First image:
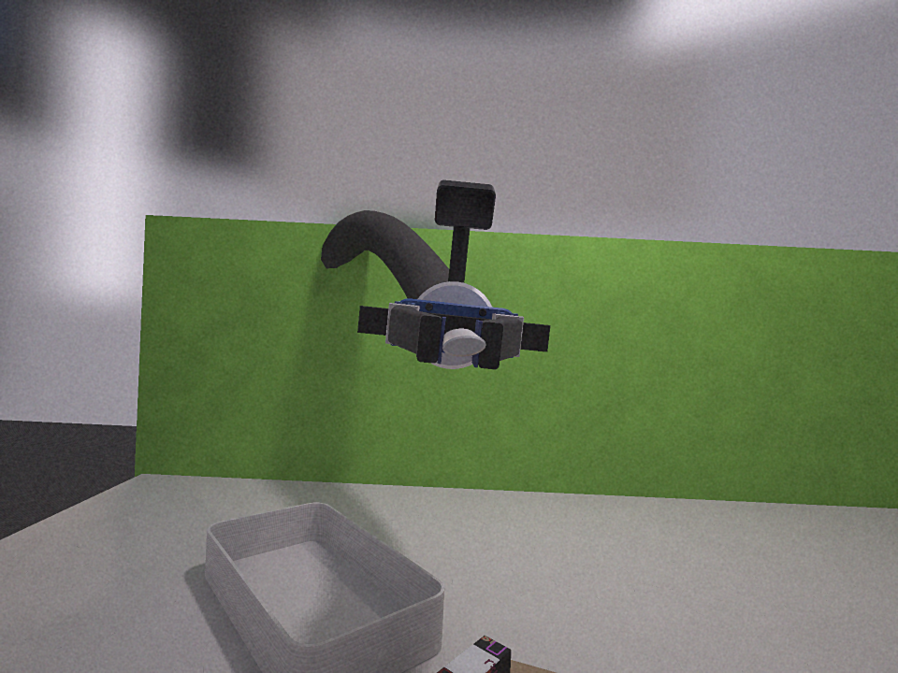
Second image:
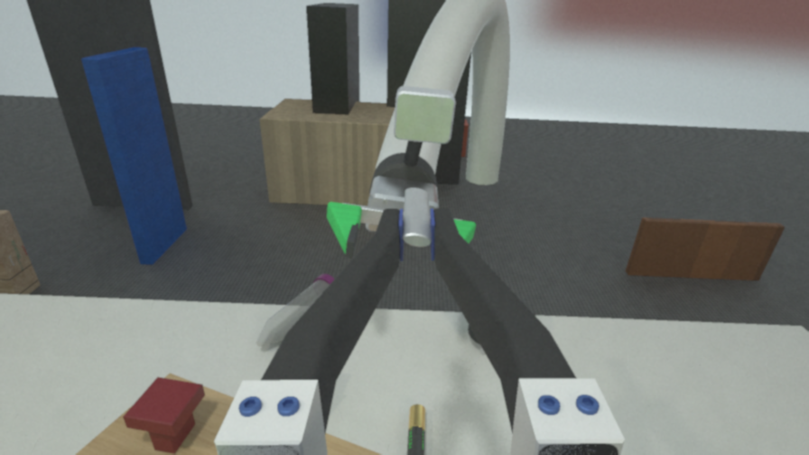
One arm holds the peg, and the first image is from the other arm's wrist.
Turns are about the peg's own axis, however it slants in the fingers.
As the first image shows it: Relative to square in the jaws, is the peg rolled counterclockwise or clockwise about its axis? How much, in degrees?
11° counterclockwise
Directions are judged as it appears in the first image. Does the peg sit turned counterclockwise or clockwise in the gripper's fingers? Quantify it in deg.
11° counterclockwise
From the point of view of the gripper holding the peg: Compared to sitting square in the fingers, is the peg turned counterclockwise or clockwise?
Clockwise
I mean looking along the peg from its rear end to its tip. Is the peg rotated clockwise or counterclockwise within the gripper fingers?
Clockwise
